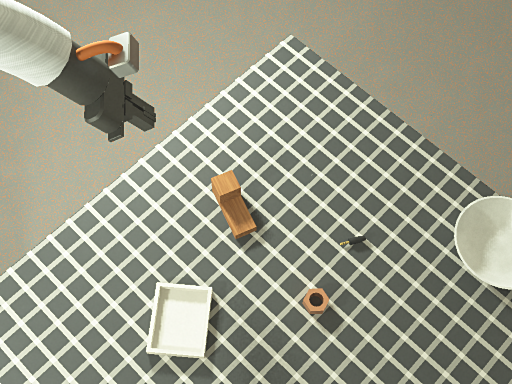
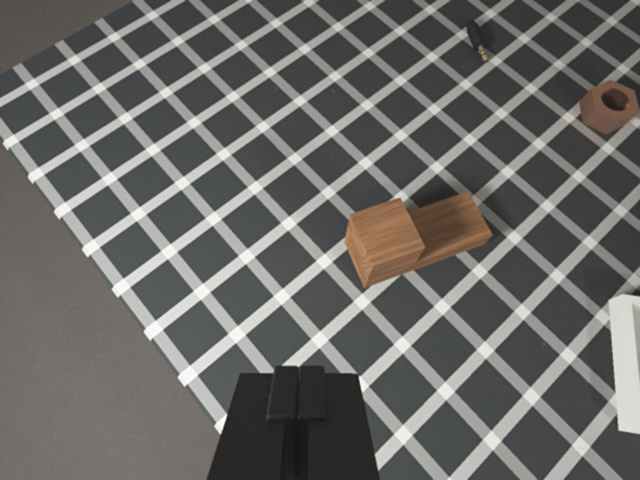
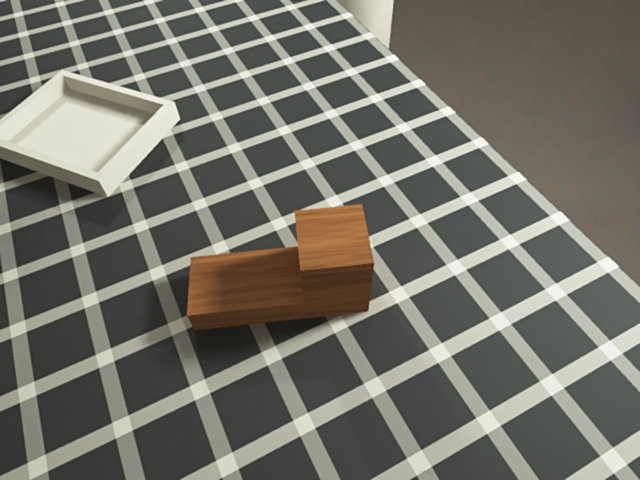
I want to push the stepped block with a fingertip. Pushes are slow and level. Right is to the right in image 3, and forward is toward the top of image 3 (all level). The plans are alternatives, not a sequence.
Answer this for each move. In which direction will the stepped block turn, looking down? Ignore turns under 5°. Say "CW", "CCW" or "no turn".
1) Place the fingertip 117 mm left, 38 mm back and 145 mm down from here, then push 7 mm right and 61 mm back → CCW
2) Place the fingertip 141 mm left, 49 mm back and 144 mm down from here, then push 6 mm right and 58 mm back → CCW
